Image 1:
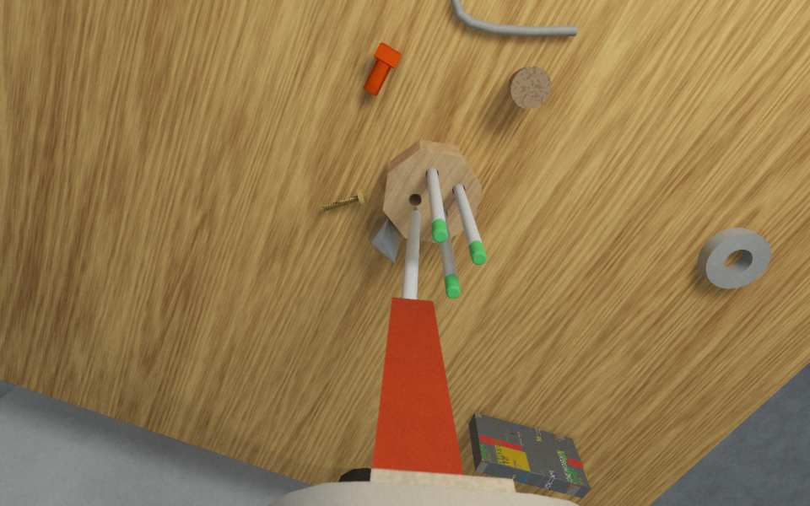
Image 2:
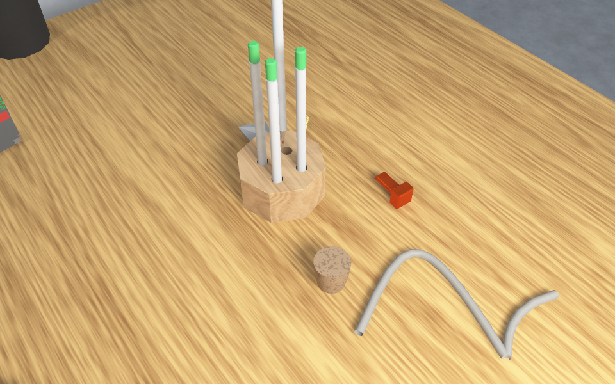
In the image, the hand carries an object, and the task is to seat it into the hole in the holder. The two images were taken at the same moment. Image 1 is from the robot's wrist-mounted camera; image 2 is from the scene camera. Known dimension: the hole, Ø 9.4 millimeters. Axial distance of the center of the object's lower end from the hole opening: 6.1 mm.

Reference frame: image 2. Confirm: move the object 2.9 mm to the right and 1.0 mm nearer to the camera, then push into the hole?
Yes. It's already straight, so go ahead.
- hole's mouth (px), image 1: [415, 199]
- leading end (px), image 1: [415, 206]
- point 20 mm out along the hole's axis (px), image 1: [415, 209]
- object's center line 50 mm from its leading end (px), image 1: [413, 234]
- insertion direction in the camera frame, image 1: [0.01, -0.41, 0.91]
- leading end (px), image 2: [282, 144]
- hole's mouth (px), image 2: [286, 150]
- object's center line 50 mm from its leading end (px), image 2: [280, 96]
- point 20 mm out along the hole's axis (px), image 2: [286, 133]
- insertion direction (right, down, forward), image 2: [0.00, 0.66, 0.75]
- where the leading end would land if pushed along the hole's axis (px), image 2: [283, 150]
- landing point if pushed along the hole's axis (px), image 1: [415, 203]
